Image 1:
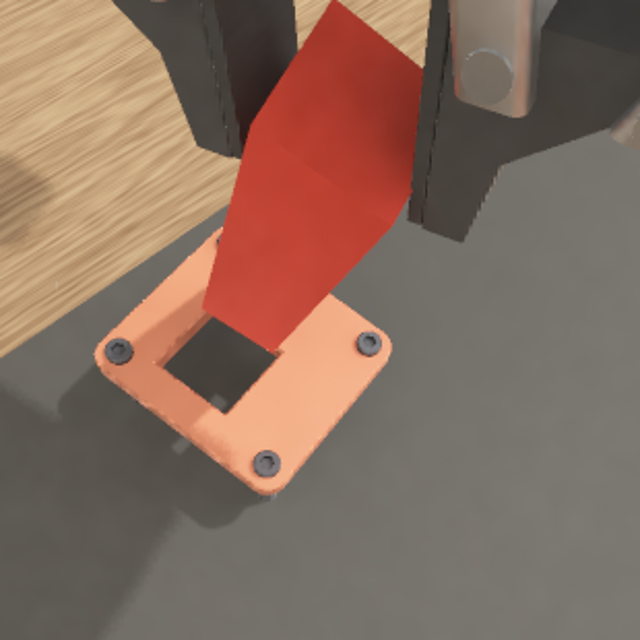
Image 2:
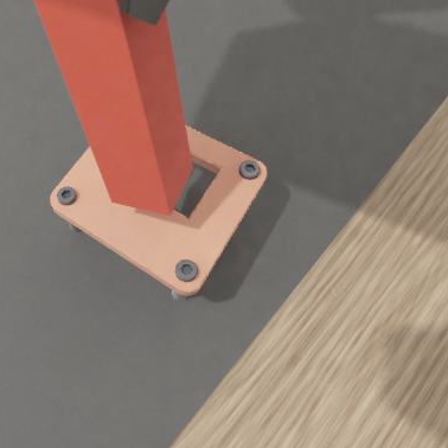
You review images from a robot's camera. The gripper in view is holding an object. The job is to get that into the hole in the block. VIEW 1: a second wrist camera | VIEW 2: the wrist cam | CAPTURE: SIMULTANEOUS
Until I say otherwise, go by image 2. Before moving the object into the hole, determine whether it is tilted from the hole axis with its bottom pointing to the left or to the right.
right

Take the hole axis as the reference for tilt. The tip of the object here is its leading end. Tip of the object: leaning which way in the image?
Right
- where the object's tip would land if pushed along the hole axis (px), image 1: (258, 324)
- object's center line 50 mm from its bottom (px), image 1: (308, 208)
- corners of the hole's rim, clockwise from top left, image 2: (165, 139), (221, 168), (188, 217), (131, 184)
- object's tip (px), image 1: (257, 297)

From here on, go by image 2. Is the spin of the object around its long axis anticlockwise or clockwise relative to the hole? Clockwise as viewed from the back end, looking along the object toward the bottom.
anticlockwise

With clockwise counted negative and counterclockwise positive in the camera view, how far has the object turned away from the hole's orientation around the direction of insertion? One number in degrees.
+10°
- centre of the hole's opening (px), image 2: (176, 176)
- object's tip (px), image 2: (152, 185)

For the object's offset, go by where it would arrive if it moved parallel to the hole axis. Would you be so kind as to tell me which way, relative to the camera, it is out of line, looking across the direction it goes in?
Toward the camera
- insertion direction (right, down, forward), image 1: [-0.12, 0.31, 0.94]
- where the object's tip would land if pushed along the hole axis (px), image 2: (151, 203)
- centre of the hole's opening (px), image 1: (219, 357)
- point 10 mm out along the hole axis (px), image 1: (216, 336)

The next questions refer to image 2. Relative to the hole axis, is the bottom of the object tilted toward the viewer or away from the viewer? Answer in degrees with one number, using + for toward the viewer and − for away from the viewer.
+13

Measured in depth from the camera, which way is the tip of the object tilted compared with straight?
Toward the camera
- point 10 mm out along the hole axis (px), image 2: (178, 160)

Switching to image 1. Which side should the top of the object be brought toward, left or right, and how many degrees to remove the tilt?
Left, 8°

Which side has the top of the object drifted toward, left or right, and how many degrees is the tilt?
Right, 8°
